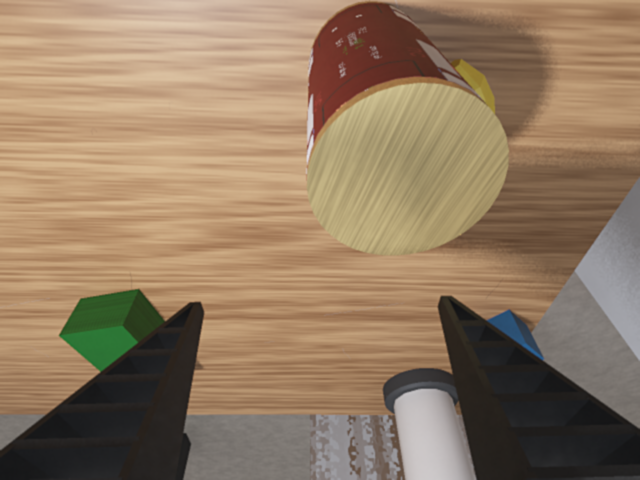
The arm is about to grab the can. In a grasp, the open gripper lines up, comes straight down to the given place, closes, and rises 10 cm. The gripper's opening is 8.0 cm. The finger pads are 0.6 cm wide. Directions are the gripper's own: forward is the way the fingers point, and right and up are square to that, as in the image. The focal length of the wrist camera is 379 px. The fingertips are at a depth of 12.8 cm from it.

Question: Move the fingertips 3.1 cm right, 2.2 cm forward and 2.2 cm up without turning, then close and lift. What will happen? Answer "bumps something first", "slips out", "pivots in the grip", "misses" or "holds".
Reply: misses
